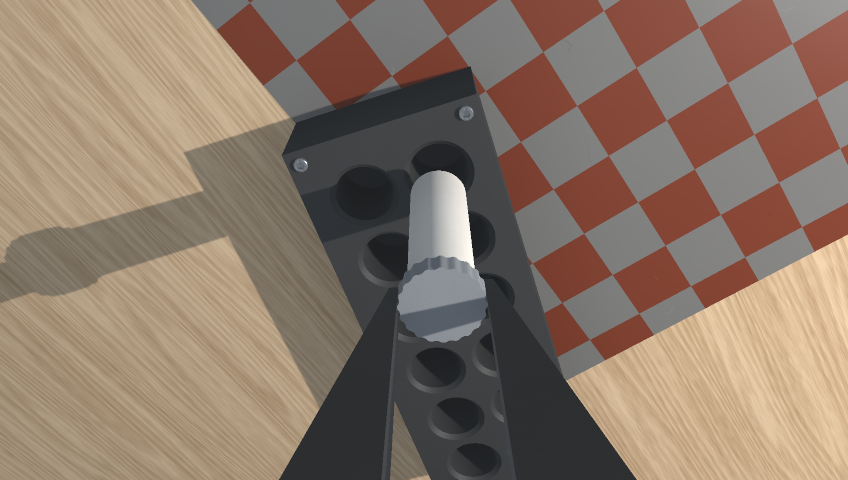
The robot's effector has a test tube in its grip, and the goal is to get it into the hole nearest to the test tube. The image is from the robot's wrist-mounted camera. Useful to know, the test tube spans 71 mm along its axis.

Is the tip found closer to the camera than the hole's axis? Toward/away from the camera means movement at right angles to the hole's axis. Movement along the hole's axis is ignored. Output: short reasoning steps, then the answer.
Tip at (438, 194), hole at (439, 173)
Gap along the axis ≈ 10.6 mm
Pushed straight in, it lands at (437, 182)
Its miss has a component of 8.9 px farther from the camera
Scale that way ≈ 2.42 px/mm
Offset = 8.9 / 2.42 = 3.7 mm
=> No
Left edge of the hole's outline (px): (409, 175)
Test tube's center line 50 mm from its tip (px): (440, 266)
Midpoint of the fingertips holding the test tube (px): (441, 289)
